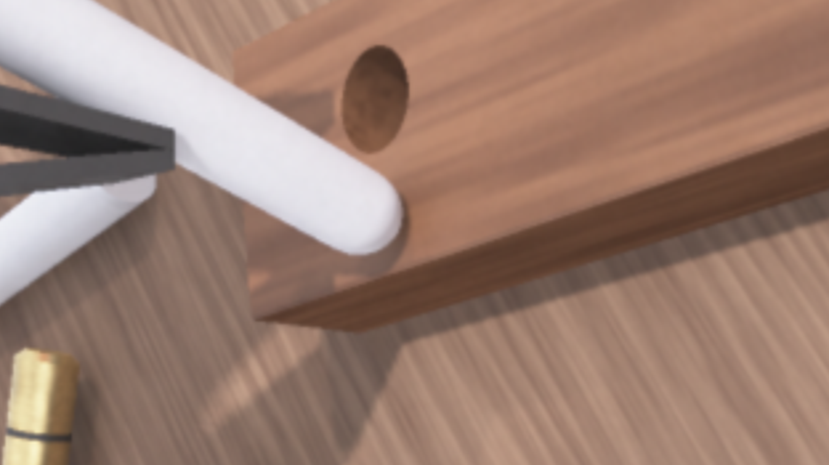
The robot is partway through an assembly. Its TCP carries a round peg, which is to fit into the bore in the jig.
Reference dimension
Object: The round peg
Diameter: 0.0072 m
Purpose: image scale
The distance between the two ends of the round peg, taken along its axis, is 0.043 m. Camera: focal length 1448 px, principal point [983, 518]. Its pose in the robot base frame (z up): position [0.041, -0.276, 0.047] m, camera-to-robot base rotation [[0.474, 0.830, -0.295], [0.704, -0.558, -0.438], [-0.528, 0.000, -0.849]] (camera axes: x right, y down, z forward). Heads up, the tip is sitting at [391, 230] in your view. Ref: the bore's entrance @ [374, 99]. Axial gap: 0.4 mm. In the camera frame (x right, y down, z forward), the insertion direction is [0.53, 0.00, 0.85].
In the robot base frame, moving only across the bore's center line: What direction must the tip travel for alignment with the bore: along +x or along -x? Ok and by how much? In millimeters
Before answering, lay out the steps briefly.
Move down in the image ≈ -10.4 mm, along [0.65, -0.76, 0.00]
Move farther from the camera ≈ 5.8 mm, along [-0.76, -0.65, 0.00]
x: -10.4 × 0.65 + 5.8 × -0.76 = -11.2 mm
Answer: 11.2 mm -x
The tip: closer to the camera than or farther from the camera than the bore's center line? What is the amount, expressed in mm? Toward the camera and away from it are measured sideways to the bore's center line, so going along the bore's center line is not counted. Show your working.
Tip at [391, 230], bore at [374, 99]
Gap along the axis ≈ 0.4 mm
Pushed straight in, it lands at [395, 231]
Its miss has a component of 42.1 px closer to the camera
Scale that way ≈ 7.33 px/mm
Offset = 42.1 / 7.33 = 5.7 mm
Answer: 5.7 mm closer
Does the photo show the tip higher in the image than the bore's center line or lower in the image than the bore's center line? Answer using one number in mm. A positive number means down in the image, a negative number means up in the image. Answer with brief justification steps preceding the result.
Tip at [391, 230], bore at [374, 99]
Gap along the axis ≈ 0.4 mm
Pushed straight in, it lands at [395, 231]
Its miss has a component of 123.7 px down in the image
Scale that way ≈ 11.88 px/mm
Offset = 123.7 / 11.88 = 10.4 mm
Answer: +10.4
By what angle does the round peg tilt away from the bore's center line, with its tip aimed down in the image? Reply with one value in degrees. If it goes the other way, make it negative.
+18
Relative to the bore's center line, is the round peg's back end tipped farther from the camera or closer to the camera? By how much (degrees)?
5° farther
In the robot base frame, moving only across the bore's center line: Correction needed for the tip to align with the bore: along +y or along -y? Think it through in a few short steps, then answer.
Move down in the image ≈ -10.4 mm, along [0.65, -0.76, 0.00]
Move farther from the camera ≈ 5.8 mm, along [-0.76, -0.65, 0.00]
y: -10.4 × -0.76 + 5.8 × -0.65 = 4.1 mm
Answer: +y
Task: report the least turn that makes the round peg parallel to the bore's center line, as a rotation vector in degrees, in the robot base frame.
[10, 15, 0]
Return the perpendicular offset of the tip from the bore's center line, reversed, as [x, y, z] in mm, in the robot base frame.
[-11.1, 4.2, 0.0]
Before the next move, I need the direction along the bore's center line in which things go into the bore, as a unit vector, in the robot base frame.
[0.00, 0.00, -1.00]
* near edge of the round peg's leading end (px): [401, 232]
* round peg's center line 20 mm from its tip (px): [164, 100]
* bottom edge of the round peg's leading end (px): [382, 247]
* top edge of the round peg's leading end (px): [399, 213]
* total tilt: 18°
